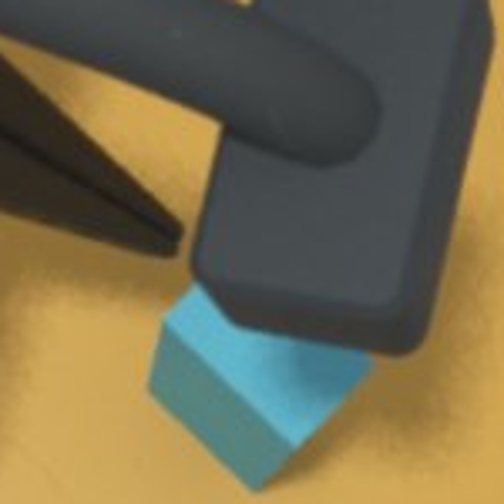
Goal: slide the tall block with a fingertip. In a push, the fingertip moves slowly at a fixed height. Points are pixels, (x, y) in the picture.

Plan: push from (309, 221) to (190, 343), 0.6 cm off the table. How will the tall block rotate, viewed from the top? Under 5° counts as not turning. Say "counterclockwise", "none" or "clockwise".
counterclockwise
